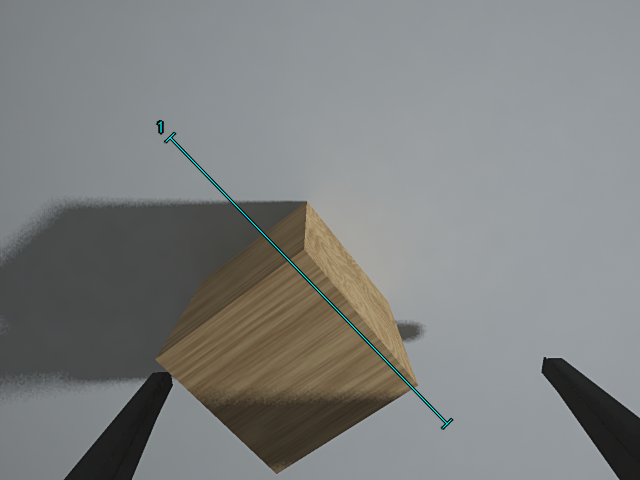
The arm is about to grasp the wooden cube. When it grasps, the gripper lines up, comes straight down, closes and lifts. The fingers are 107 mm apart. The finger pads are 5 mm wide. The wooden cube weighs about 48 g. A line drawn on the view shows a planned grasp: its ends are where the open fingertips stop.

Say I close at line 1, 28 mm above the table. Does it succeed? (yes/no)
yes
